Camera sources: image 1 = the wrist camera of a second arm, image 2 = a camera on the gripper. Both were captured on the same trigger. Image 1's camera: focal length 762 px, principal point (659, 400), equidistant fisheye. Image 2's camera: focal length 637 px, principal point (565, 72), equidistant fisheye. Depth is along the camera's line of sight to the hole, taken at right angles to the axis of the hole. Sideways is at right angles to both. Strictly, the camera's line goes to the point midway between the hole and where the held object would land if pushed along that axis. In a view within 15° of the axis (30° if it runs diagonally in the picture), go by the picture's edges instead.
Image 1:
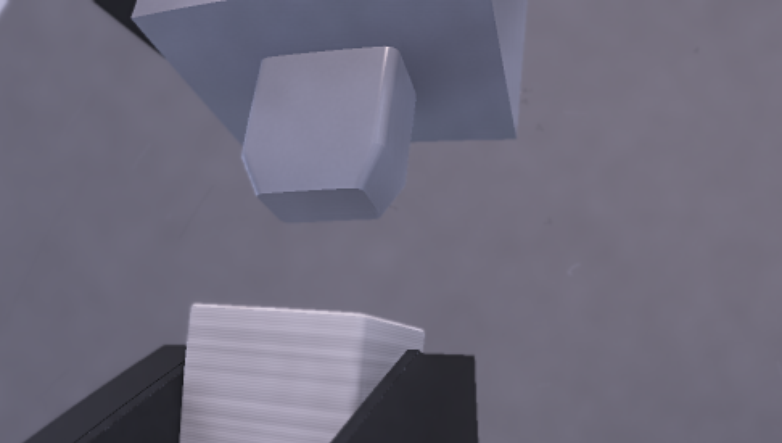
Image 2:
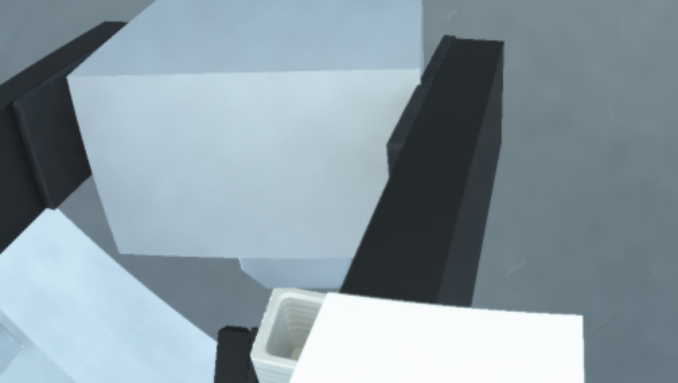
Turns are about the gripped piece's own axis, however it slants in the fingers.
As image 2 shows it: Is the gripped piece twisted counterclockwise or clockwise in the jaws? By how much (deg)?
12° counterclockwise
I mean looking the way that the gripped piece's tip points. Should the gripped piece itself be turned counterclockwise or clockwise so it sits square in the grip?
clockwise
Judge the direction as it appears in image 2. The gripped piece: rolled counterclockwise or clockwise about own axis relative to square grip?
counterclockwise
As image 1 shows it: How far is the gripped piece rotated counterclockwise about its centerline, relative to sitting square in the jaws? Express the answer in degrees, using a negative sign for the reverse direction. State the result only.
-12
